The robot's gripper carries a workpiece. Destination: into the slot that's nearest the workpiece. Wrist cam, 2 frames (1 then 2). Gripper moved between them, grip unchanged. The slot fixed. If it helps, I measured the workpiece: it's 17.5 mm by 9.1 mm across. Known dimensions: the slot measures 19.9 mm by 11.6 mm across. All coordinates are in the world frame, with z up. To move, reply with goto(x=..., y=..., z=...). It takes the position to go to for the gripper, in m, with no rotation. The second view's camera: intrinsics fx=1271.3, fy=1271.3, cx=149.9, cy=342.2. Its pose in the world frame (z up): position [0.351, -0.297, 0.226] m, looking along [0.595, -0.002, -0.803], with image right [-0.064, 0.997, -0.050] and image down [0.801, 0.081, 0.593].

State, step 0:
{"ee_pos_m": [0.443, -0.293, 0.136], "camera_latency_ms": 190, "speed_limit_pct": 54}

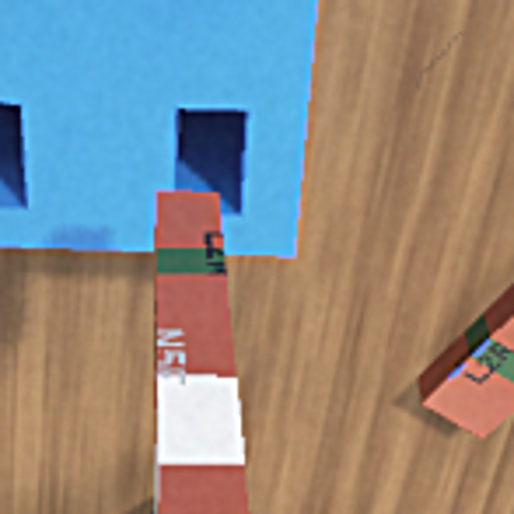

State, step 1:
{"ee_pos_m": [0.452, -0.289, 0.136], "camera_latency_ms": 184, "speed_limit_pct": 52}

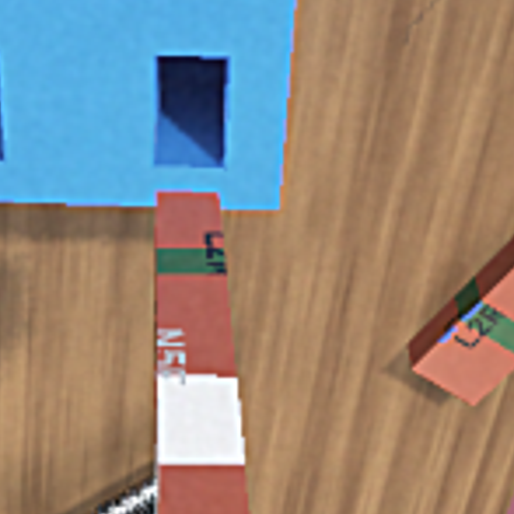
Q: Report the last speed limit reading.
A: 52%
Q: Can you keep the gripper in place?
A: goto(x=0.452, y=-0.289, z=0.136)
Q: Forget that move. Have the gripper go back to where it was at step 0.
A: goto(x=0.443, y=-0.293, z=0.136)
